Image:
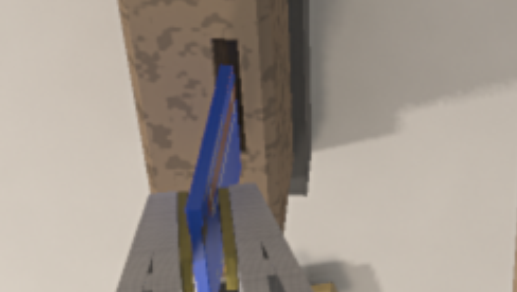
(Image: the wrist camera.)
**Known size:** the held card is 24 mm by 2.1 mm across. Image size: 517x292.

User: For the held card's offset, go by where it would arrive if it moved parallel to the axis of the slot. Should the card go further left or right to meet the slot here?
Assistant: left
